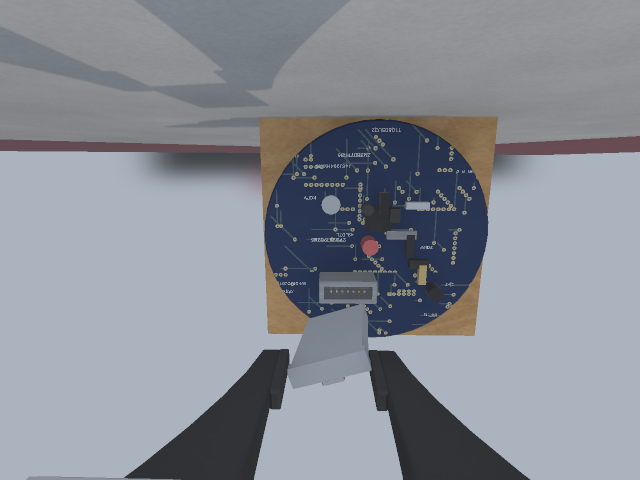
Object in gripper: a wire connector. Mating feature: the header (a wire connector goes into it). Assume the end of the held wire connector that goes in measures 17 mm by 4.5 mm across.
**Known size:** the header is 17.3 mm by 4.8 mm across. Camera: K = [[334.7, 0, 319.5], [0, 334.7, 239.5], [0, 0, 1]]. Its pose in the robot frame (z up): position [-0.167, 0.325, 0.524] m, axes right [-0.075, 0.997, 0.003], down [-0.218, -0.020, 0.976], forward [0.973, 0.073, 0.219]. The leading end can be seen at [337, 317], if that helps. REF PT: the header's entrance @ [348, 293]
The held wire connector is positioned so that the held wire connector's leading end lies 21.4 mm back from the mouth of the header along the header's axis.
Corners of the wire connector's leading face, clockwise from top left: [308, 318], [363, 303], [368, 317], [313, 331]
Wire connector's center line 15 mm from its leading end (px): [332, 343]
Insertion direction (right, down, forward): [0.03, -0.22, 0.98]
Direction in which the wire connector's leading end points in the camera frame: [0.14, -0.21, 0.97]
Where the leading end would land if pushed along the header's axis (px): [336, 291]
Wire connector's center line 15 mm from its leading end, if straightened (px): [339, 344]
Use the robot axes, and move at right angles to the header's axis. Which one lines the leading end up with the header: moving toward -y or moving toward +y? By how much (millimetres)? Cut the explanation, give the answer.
+y, 4.1 mm
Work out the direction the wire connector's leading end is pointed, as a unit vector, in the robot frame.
[0.98, 0.21, 0.00]
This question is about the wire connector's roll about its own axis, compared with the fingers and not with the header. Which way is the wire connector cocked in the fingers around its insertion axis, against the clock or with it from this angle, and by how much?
Against the clock, 20°
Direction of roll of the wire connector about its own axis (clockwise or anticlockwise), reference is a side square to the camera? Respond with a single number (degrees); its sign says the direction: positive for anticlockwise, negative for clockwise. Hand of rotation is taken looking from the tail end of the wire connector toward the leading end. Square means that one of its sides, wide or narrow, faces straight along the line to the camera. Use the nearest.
29
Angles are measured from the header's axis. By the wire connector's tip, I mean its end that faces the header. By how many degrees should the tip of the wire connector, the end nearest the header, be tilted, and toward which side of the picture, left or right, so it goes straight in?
6° to the left
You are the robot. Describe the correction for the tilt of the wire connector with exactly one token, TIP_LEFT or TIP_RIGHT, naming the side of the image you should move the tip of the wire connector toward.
TIP_LEFT
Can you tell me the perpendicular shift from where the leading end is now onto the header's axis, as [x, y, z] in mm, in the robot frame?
[-0.4, 4.1, 0.8]
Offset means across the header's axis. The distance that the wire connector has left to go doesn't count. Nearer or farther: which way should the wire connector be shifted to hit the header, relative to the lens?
Farther
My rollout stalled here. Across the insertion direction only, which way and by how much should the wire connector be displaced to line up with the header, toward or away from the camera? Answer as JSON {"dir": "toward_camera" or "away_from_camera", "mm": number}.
{"dir": "away_from_camera", "mm": 1.2}
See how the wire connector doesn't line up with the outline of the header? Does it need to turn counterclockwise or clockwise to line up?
clockwise
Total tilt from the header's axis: 6°
